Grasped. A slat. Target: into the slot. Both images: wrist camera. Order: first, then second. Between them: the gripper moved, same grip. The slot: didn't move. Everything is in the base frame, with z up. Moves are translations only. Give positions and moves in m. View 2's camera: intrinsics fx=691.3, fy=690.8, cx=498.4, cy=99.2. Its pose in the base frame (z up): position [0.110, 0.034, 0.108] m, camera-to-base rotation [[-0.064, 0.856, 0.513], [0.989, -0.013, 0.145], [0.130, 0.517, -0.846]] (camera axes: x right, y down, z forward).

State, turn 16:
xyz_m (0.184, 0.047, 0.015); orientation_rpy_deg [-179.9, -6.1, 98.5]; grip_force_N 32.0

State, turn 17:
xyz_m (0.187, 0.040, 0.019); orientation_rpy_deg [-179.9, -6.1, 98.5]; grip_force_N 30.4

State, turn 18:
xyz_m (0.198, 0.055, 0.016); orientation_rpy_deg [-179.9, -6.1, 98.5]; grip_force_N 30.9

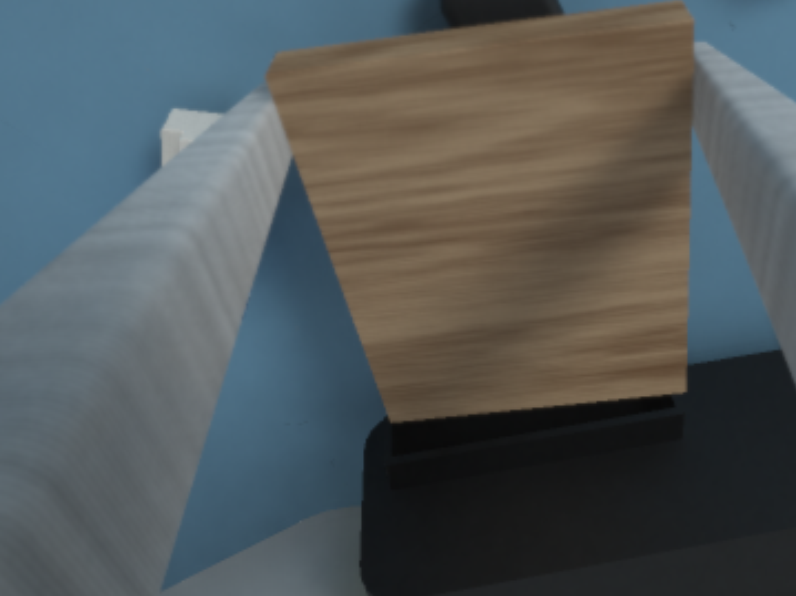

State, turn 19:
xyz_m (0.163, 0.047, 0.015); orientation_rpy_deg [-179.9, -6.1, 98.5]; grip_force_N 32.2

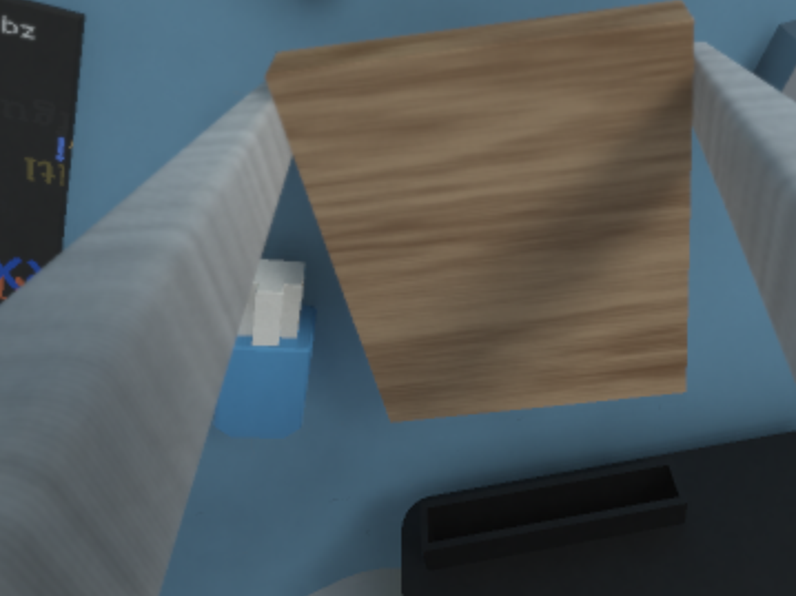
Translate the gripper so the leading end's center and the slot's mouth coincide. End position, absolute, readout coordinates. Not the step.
(0.208, 0.056, 0.013)

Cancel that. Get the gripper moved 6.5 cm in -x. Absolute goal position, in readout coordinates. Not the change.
(0.098, 0.047, 0.015)
